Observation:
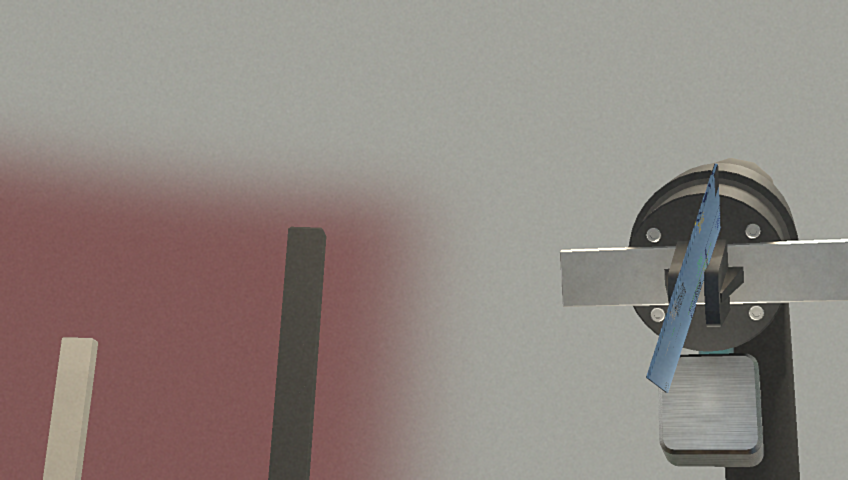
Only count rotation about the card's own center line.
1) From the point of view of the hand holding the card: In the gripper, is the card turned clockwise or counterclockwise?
Counterclockwise
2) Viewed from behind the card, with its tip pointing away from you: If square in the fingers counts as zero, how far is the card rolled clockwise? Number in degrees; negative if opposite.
-18.6
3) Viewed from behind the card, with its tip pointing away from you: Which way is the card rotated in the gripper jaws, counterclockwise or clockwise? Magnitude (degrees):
18.6° counterclockwise
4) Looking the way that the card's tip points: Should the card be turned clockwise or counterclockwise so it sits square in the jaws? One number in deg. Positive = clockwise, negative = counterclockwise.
+18.6
